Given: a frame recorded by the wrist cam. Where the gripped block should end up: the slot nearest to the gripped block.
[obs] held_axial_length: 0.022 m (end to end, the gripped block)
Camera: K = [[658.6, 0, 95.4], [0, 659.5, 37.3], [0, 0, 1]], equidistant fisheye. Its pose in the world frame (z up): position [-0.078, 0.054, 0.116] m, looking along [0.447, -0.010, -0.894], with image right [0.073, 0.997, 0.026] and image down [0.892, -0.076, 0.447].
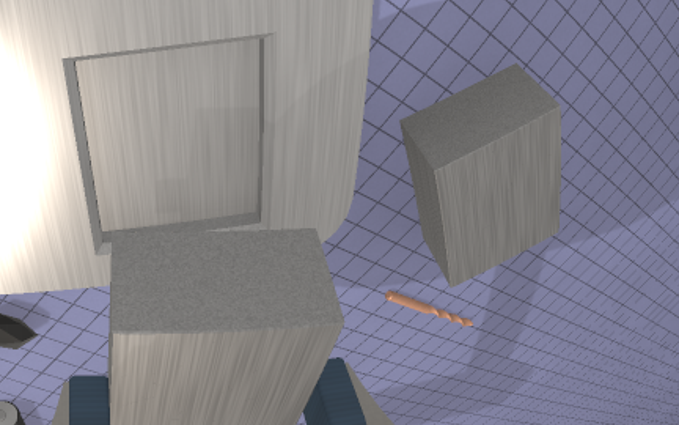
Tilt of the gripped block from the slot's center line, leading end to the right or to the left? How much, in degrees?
3 degrees right

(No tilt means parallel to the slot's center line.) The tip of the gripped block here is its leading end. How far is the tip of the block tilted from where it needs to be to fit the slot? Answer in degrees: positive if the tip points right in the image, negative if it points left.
+3°

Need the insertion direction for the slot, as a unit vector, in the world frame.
[0.00, 0.00, -1.00]

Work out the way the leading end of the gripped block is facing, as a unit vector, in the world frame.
[-0.04, 0.05, -1.00]

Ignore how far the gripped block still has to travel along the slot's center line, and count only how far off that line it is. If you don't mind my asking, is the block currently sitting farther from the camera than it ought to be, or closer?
farther

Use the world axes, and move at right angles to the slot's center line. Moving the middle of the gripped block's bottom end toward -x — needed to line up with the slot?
Yes

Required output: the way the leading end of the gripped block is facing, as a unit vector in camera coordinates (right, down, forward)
[0.02, -0.49, 0.87]

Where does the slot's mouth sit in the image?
(178, 156)

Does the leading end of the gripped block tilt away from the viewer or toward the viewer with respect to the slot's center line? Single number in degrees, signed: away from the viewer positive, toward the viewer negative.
-2

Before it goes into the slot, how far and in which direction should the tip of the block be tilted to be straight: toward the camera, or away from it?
2° away from the camera

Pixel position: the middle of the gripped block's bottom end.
(201, 313)

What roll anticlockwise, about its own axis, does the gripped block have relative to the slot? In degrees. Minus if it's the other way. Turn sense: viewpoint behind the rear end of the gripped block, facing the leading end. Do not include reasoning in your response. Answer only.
-7

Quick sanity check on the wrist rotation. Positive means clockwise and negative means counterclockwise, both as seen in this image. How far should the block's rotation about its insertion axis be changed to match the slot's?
-7°

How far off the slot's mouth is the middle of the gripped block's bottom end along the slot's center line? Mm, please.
29 mm

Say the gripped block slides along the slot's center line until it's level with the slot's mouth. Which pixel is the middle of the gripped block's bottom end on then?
(182, 215)

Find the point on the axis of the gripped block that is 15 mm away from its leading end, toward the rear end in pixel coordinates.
(208, 376)

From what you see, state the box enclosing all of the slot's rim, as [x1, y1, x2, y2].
[73, 42, 266, 249]

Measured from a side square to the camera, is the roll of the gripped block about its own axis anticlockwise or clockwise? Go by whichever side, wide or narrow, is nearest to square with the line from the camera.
Clockwise

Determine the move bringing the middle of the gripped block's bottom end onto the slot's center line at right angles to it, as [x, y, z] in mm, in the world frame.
[-17.3, -0.9, 0.0]

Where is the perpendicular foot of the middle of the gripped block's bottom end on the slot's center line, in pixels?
(199, 253)
